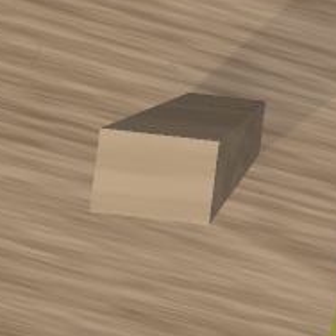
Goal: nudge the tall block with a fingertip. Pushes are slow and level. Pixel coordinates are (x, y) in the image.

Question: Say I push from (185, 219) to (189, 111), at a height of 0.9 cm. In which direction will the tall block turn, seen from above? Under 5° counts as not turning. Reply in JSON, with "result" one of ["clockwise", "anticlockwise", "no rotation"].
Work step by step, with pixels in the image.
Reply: In the image, it goes mostly up.
The center of mass is at (197, 144). Projected to the push's height, it's at (220, 126).
The push's line passes left of the center of mass.
Pushing up, left of the center of mass, turns it clockwise.
Answer: {"result": "clockwise"}
